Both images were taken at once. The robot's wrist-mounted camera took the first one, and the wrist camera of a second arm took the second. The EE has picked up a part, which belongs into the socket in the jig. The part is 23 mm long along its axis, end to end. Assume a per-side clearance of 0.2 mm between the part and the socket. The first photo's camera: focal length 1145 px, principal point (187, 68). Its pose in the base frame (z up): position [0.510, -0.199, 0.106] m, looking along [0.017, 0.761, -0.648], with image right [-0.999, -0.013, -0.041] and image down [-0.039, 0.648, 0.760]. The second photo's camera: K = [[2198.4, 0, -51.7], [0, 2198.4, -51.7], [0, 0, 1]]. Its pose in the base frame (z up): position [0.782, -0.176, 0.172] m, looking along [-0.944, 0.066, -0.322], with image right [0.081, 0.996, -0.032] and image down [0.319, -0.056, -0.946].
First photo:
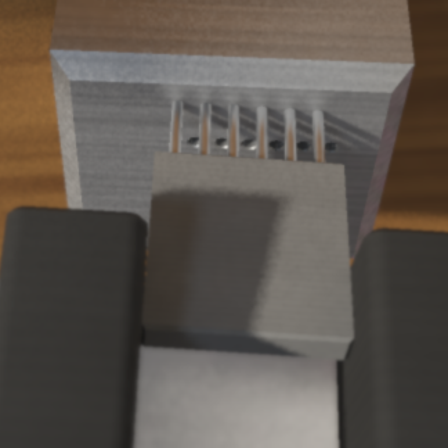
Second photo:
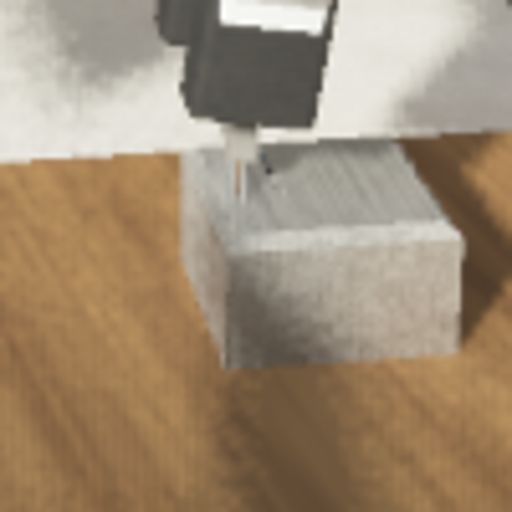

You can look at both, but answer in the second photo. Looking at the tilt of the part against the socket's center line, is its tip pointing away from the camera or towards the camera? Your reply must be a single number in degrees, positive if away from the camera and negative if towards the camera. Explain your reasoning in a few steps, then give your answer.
Tip at (235, 181)
10 mm back along its center line: (235, 114)
If it were straight, that would be at (235, 114)
The difference has a component of 0.0 px towards the camera
At about 2.86 px/mm, that's 0.0 / 2.86 = 0.0 mm
Its tail end leans asin(0.0 / 10) = 0° that way
So: 0

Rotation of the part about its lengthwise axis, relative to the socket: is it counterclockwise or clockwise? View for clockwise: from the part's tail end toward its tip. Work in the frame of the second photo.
clockwise

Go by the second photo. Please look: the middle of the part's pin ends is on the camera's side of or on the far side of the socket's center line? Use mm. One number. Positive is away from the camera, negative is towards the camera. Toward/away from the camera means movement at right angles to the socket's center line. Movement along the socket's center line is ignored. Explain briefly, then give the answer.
The second photo: tip at (235, 181), socket at (271, 174)
The first photo: tip at (247, 108), socket at (262, 145)
Let g be the gap along the axis, d the offset away from the second photo's camera, and s the offset to the right in the second photo
s ≈ -5.1 mm
In the second photo it looks -1.1 mm out along the axis: 0.91 g + 0.42 d = -1.1
In the first photo it looks -1.3 mm across the axis (right is positive): 0.96 d - 0.28 s = -1.3
Solving: g = 0.1 mm, d = -2.8 mm
So: -2.8

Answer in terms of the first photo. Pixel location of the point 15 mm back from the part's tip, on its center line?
(246, 252)

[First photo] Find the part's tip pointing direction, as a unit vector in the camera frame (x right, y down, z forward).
[0.04, -0.76, 0.65]

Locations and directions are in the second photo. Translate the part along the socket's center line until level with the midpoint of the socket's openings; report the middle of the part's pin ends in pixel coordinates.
(235, 182)

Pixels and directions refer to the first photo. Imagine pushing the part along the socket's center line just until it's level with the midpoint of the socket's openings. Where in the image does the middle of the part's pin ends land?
(247, 107)
